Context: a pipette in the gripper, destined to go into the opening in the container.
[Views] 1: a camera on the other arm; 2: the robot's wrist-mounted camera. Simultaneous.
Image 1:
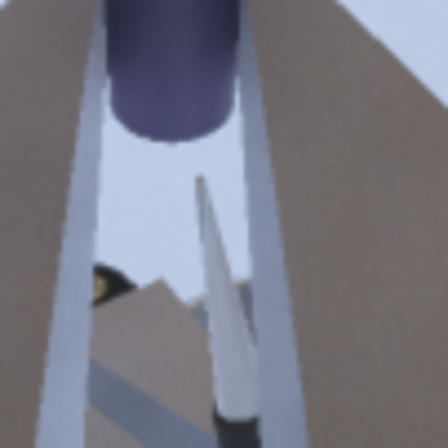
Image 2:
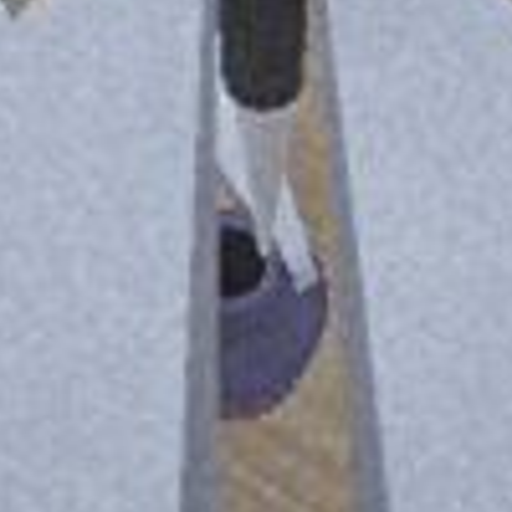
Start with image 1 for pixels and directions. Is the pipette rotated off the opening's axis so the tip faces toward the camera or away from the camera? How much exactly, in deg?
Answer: Away, 18°
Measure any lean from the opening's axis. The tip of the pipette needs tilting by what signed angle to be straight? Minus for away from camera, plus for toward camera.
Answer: +18°
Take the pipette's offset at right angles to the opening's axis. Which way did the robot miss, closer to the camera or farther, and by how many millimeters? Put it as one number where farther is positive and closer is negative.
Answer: +3.1 mm
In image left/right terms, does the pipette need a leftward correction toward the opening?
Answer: Yes
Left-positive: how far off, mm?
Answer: -3.0 mm
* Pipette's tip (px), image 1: (199, 178)
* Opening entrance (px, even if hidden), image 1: (172, 99)
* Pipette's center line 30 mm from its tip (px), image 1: (239, 386)
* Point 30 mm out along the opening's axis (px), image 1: (172, 282)
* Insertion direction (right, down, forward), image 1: [0.00, -0.78, -0.63]
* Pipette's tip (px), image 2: (265, 250)
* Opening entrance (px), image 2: (229, 262)
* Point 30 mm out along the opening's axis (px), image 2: (227, 220)
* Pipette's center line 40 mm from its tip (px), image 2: (262, 38)
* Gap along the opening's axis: 15.2 mm
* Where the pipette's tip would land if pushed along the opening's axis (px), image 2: (263, 269)
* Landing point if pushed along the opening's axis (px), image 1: (201, 79)
